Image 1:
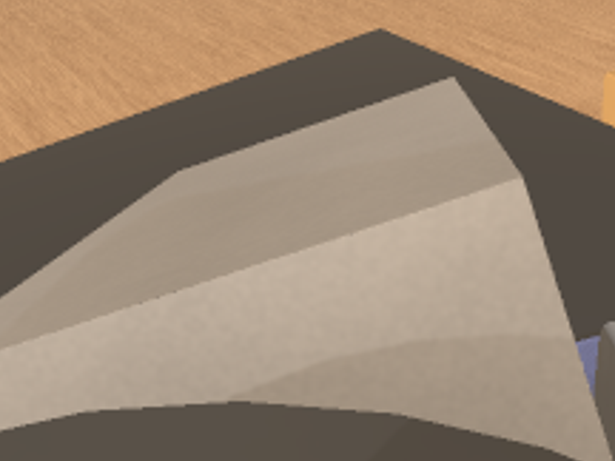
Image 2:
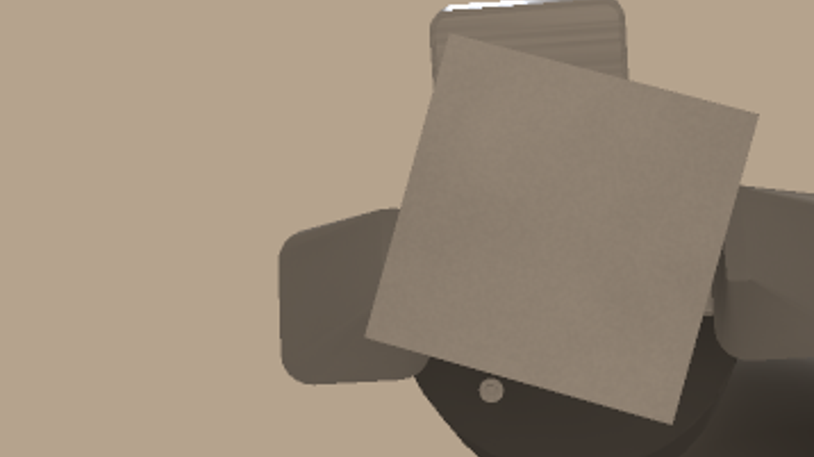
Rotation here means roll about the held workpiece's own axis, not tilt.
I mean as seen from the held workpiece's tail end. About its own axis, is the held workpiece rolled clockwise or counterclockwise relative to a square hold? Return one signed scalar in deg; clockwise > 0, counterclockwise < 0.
-19
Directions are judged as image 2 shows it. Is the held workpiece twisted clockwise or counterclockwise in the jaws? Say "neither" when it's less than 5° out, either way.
clockwise
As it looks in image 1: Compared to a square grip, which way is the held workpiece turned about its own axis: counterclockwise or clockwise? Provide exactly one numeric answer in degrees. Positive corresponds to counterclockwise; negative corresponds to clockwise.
19
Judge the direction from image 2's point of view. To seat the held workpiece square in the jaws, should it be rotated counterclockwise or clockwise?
counterclockwise
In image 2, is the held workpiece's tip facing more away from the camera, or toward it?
toward
